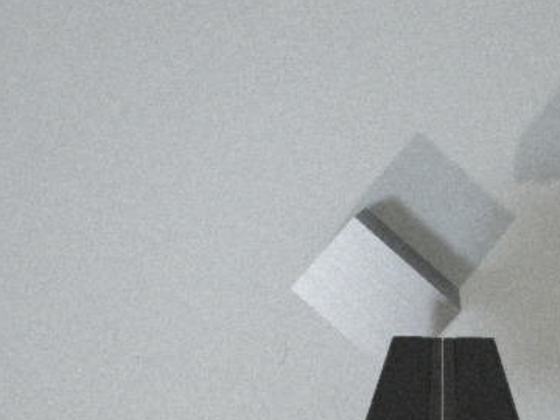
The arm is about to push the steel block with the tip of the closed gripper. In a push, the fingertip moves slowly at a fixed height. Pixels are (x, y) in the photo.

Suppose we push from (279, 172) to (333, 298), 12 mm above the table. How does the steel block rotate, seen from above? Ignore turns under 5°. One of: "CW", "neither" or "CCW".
CCW
